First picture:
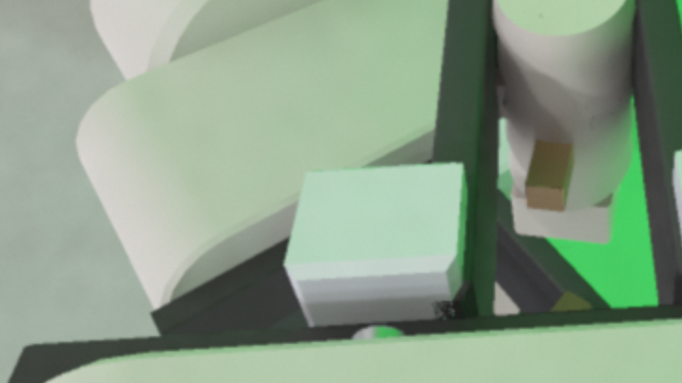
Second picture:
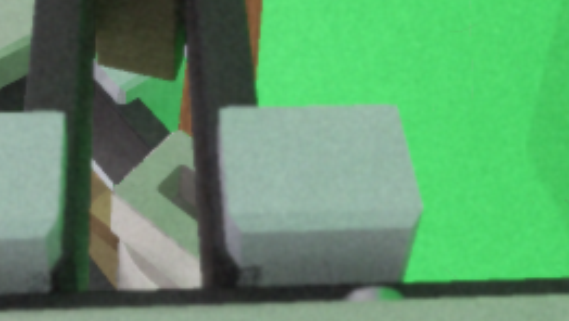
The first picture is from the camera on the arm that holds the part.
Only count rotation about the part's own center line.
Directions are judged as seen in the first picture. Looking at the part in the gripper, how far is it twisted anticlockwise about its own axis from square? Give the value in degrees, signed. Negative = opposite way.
-12
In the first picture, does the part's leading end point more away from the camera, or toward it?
away
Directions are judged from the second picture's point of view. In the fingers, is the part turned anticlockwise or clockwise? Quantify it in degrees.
anticlockwise, 12°
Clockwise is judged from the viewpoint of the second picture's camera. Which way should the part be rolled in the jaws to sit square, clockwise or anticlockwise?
clockwise
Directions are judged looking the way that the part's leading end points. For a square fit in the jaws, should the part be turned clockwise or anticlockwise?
anticlockwise
